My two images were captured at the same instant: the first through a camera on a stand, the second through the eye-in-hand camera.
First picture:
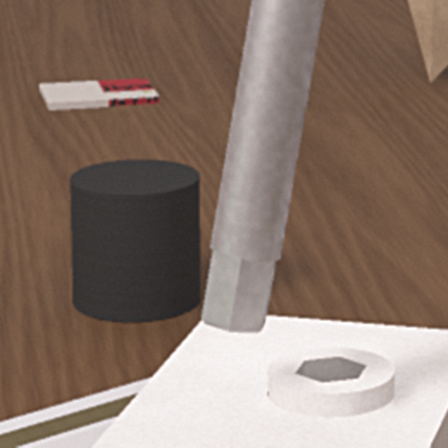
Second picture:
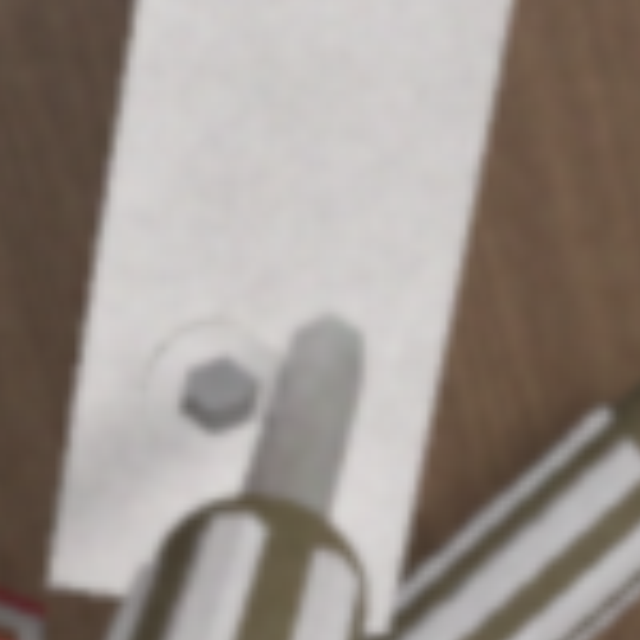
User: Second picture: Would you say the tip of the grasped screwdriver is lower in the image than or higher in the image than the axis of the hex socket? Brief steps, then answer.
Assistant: Tip at [330, 348], hex socket at [219, 395]
Gap along the axis ≈ 8.9 mm
Pushed straight in, it lands at [325, 330]
Its miss has a component of 66.1 px up in the image
Scale that way ≈ 8.15 px/mm
Offset = 66.1 / 8.15 = 8.1 mm
Answer: higher
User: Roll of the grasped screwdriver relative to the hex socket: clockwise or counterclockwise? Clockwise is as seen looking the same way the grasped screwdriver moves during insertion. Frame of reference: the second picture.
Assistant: counterclockwise
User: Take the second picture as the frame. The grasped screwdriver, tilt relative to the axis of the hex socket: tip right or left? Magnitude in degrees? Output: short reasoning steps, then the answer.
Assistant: Tip at [330, 348]
50 mm back along its center line: [276, 530]
If it were straight, that would be at [362, 474]
The difference has a component of 83.7 px left
At about 10.42 px/mm, that's 83.7 / 10.42 = 8.0 mm
Its back end leans asin(8.0 / 50) = 9° that way, so its tip points right
Answer: 9° right
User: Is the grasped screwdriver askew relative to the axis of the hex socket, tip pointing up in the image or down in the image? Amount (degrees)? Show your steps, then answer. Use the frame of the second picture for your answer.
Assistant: Tip at [330, 348]
50 mm back along its center line: [276, 530]
If it were straight, that would be at [362, 474]
The difference has a component of 60.3 px down in the image
At about 9.93 px/mm, that's 60.3 / 9.93 = 6.1 mm
Its back end leans asin(6.1 / 50) = 7° that way, so its tip points up in the image
Answer: 7° up
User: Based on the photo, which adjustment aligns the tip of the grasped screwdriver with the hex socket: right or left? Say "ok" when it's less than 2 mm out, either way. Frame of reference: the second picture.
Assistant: left
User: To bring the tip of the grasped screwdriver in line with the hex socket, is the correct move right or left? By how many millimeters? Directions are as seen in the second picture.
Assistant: 12.5 mm left
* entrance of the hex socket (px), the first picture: [331, 369]
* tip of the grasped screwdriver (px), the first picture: [232, 325]
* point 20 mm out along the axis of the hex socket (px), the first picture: [330, 229]
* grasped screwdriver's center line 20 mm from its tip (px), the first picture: [257, 178]
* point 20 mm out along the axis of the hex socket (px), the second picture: [222, 442]
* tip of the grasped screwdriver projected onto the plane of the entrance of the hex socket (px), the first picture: [233, 389]
